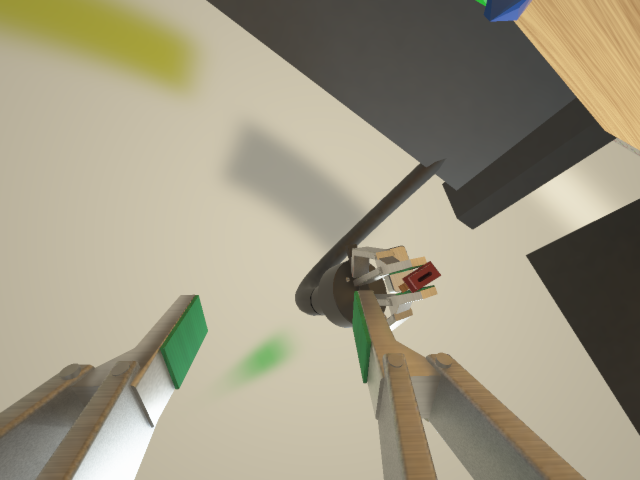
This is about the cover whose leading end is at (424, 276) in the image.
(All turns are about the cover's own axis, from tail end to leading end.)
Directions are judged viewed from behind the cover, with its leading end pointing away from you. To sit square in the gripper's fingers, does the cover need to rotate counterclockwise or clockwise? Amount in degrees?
counterclockwise, 18°
